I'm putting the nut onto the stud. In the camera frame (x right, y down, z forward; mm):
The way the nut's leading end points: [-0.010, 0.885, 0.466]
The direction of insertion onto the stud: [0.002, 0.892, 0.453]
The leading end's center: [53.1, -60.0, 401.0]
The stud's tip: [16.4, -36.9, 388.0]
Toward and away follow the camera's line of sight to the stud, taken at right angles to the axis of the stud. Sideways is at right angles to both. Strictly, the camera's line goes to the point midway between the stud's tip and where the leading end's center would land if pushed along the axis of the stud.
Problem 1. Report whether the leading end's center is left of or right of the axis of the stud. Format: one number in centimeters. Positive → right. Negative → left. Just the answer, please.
3.45

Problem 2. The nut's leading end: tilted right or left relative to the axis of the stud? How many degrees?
Left, 1 degree

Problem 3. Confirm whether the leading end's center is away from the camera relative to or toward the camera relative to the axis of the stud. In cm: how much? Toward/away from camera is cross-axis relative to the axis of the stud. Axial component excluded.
Away, 2.54 cm

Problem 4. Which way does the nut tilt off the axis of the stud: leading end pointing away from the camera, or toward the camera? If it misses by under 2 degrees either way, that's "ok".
ok
